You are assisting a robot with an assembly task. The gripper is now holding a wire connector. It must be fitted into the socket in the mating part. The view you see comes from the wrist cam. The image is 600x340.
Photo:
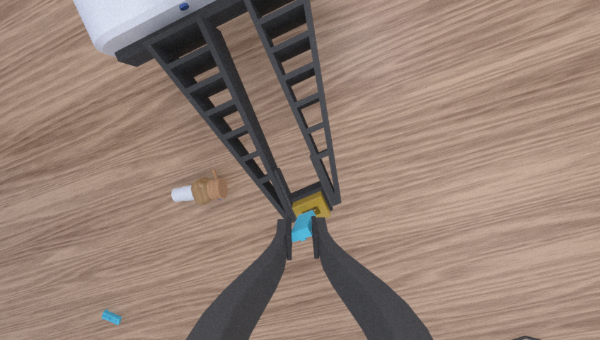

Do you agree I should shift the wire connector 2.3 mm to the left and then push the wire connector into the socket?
Not yet. That move goes the wrong way. Tilt the wire connector's rear end 10 deg to the right and 4 deg toward the viewer, pivoting on its tip. Move the wire connector 2.3 mm to the right. Then guide it straight in.

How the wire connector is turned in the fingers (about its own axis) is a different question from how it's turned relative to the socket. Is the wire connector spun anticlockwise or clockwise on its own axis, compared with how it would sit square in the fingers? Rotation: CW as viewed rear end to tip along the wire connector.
Anticlockwise
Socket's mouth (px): (311, 212)
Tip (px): (307, 216)
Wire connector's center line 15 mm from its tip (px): (301, 230)
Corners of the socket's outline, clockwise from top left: (301, 212), (317, 205), (321, 213), (305, 219)
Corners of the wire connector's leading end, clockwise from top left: (297, 215), (312, 209), (316, 216), (301, 222)
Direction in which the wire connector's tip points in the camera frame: [0.19, -0.34, 0.92]
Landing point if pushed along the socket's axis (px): (307, 212)
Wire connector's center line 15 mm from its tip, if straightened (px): (306, 228)
